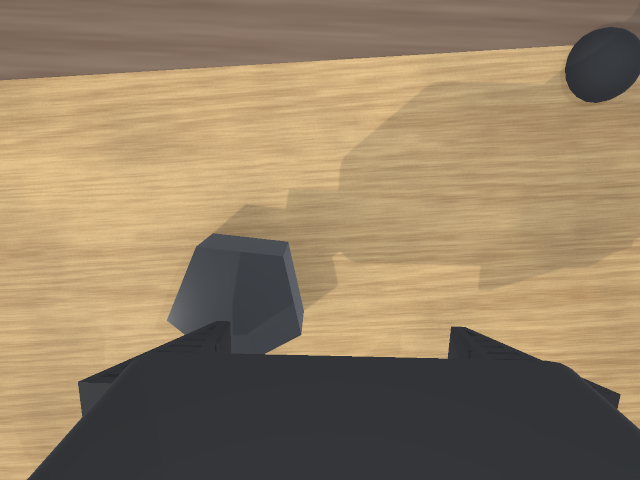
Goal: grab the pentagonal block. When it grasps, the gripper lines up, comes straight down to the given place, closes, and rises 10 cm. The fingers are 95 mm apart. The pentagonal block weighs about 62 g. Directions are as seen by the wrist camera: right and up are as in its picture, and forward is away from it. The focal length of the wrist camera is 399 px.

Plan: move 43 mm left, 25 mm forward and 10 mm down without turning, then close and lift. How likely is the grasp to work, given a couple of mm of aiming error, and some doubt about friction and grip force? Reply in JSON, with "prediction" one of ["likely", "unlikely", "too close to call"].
{"prediction": "unlikely"}

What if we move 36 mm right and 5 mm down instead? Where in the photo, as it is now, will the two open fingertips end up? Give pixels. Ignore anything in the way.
(314, 348) and (532, 353)

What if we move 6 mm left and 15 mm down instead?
(217, 370) and (436, 376)
